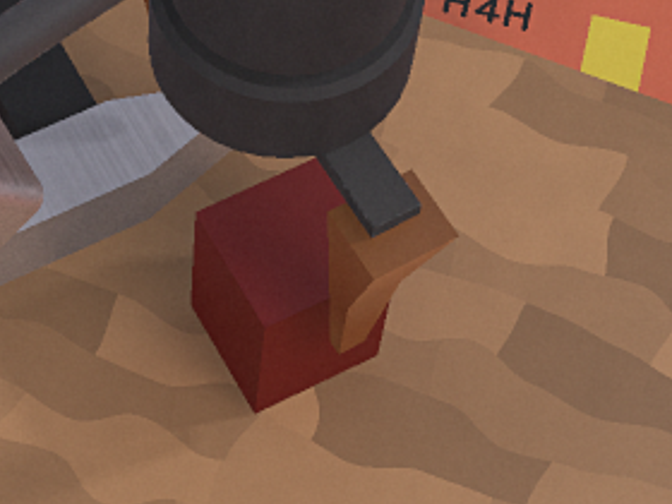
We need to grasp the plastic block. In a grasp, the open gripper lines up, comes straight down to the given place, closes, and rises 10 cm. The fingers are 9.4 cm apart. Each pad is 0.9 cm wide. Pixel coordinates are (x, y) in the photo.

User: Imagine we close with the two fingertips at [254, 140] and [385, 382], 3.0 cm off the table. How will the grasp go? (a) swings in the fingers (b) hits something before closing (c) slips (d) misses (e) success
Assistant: e
